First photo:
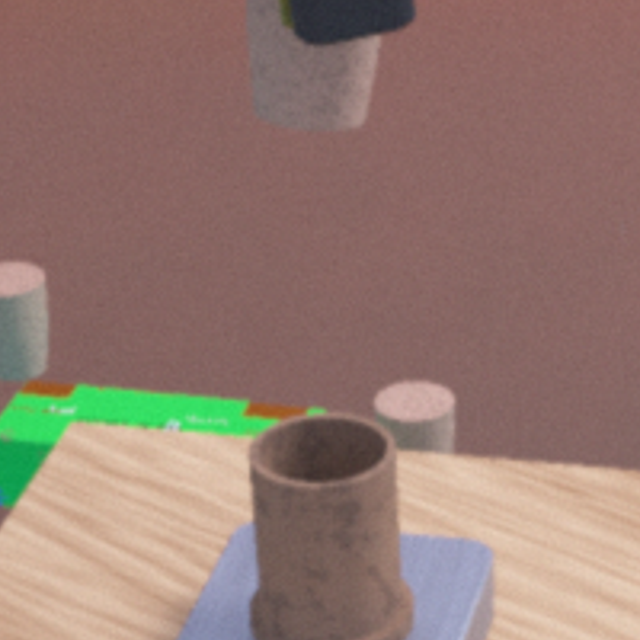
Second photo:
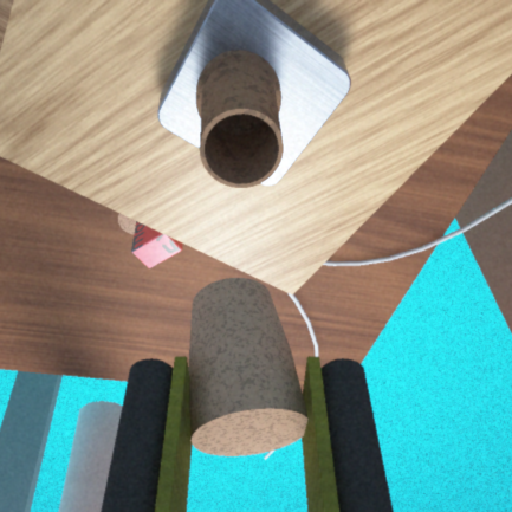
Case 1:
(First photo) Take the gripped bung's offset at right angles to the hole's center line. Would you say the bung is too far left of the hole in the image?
No
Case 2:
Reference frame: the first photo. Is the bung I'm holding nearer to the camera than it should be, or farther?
It's nearer than it should be.
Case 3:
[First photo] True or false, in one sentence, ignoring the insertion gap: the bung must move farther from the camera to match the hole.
True, it must move farther from the camera.
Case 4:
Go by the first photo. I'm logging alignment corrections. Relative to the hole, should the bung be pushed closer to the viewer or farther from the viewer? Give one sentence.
It should be pushed farther from the viewer.
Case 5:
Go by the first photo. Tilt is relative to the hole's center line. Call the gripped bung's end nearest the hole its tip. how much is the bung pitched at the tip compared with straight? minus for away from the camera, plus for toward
+8°
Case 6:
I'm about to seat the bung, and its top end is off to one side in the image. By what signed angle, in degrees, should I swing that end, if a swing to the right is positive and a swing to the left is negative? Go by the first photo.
-6°
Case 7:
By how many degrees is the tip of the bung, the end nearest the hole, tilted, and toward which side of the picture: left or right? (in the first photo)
6° to the left
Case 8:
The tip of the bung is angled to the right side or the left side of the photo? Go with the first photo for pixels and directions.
It is angled to the left side.
